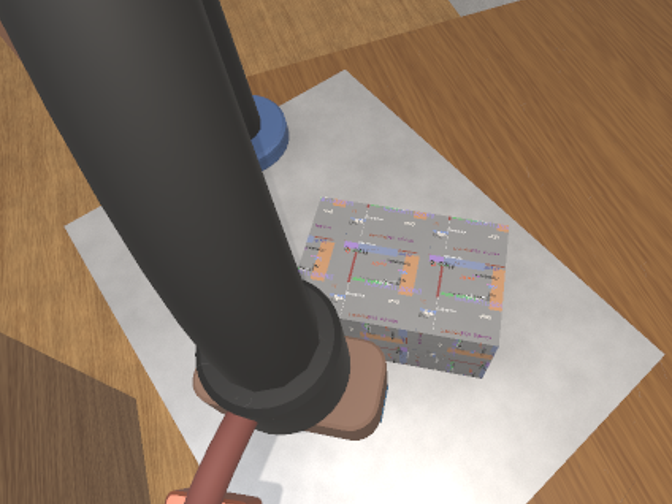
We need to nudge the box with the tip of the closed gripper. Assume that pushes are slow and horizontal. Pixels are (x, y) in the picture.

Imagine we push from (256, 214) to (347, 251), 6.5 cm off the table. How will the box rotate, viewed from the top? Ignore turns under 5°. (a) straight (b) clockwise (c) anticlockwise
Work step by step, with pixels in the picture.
In the picture, it goes mostly right.
The center of mass is at (402, 288). Projected to the push's height, it's at (402, 272).
The push's line passes through the center of mass.
Pushing right, through the center of mass, slides it with almost no turn.
Answer: a
